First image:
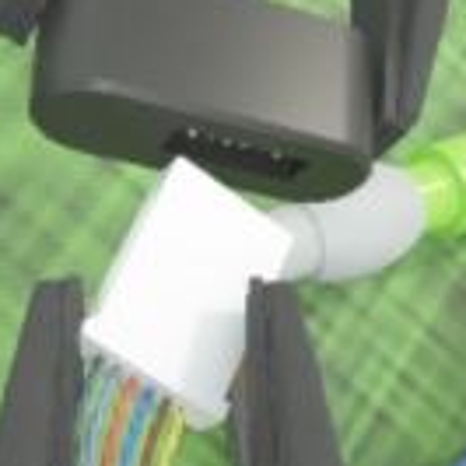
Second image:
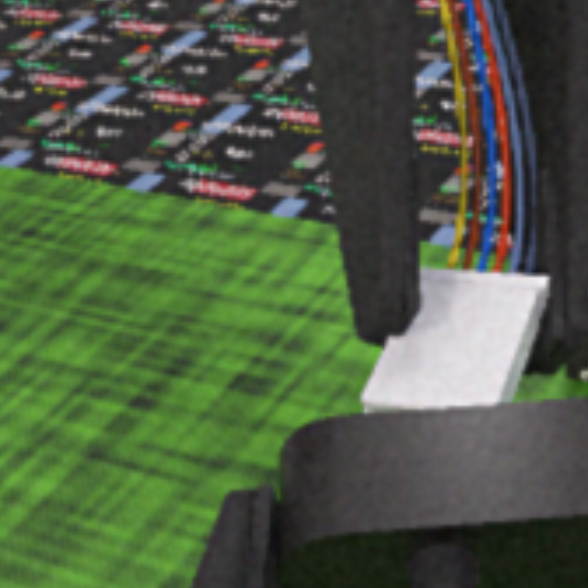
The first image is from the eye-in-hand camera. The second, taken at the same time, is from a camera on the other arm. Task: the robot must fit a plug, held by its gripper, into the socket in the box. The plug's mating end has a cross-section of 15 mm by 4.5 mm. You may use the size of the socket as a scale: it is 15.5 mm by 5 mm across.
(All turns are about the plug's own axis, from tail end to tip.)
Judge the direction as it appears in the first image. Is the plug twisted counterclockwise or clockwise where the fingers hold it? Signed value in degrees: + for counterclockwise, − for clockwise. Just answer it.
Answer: -29
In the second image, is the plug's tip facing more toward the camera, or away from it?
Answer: Toward
